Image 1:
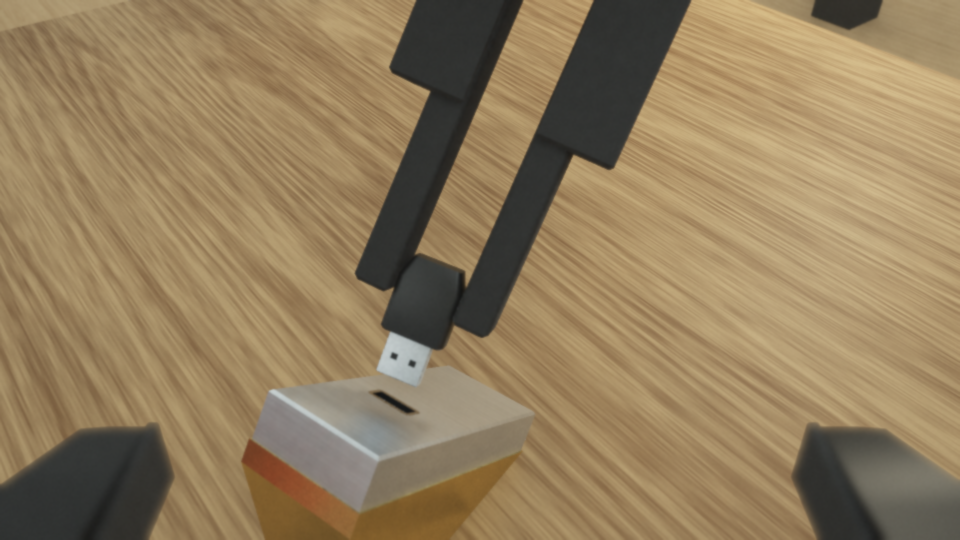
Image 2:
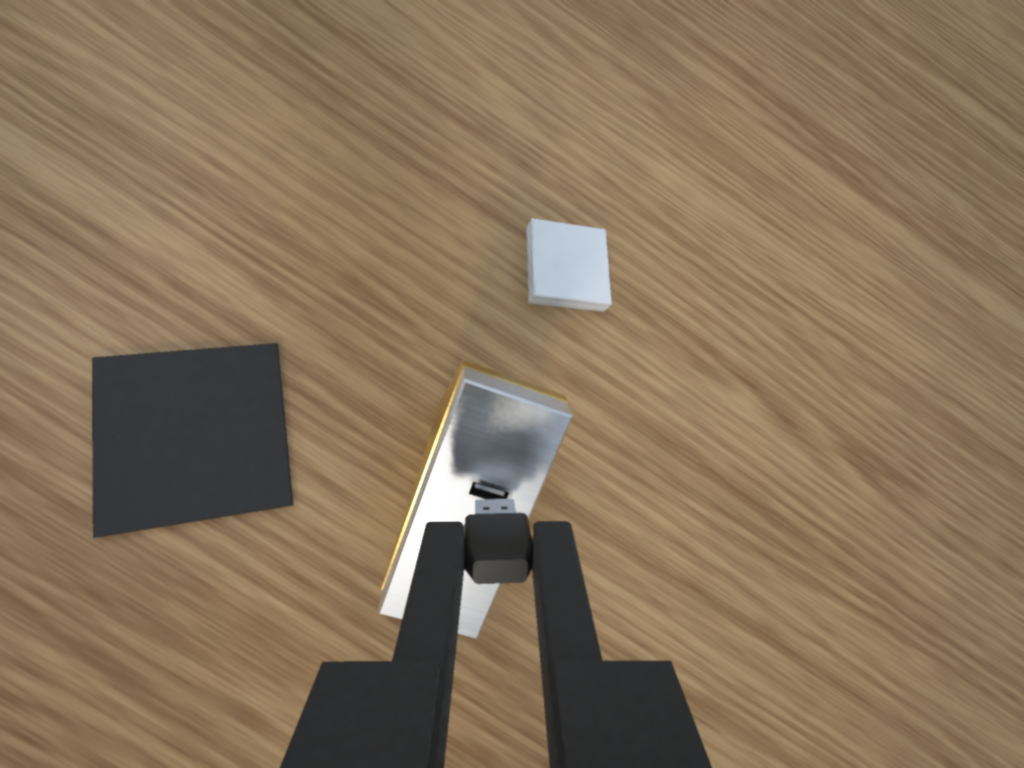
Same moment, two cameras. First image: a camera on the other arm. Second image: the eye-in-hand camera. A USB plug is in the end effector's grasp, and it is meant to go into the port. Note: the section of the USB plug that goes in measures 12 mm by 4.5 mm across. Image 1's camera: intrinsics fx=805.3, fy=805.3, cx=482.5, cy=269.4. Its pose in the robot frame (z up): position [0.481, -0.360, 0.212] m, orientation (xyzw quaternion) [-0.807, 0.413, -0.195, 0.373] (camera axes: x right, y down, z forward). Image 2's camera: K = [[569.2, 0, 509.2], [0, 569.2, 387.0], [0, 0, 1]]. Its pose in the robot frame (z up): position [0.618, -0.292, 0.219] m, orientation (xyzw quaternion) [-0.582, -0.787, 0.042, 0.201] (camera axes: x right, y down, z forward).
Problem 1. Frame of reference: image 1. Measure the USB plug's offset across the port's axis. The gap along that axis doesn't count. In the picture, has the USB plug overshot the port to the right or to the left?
It has overshot to the left.

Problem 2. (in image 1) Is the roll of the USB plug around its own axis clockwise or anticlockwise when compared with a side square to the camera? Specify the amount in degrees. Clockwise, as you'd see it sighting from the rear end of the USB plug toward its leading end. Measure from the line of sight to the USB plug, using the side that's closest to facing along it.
clockwise, 9°

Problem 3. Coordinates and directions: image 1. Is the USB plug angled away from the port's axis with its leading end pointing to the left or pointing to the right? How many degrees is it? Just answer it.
0°

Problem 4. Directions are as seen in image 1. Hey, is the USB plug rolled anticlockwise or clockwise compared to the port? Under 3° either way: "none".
anticlockwise

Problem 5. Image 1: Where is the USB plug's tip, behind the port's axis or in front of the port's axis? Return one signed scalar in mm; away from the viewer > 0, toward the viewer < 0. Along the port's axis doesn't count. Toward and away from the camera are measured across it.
+0.8

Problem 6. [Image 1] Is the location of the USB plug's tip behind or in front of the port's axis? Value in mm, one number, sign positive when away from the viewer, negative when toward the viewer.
+0.8
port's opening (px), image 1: [393, 402]
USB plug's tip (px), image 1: [398, 377]
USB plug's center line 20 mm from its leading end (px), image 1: [423, 309]
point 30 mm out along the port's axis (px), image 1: [431, 300]
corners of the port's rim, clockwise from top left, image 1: [371, 393], [381, 391], [416, 411], [406, 414]
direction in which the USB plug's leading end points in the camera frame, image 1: [-0.35, 0.92, 0.15]
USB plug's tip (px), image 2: [494, 505]
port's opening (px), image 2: [488, 493]
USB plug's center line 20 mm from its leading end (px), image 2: [497, 541]
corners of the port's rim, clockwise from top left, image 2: [473, 481], [509, 492], [504, 505], [467, 494]
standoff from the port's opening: 6.8 mm
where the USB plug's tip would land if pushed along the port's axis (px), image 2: [493, 494]
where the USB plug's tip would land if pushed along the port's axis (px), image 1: [389, 399]

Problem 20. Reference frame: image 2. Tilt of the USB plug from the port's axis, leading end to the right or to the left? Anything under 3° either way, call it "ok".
ok

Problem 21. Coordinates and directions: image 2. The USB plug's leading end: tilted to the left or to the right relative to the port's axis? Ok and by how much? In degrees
0°

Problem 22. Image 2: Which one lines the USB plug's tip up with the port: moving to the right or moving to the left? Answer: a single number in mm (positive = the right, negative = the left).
-1.4

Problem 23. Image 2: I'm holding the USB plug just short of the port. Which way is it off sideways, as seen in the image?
Right.

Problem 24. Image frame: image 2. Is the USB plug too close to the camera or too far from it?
Too far

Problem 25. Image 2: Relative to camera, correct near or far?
Near
